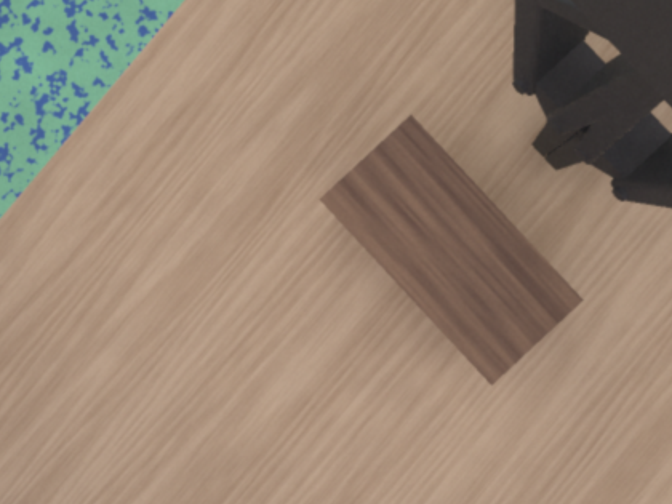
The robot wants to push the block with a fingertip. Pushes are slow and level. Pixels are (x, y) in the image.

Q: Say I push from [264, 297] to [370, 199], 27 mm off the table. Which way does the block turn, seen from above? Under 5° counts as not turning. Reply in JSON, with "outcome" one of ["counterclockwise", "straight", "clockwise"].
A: {"outcome": "clockwise"}
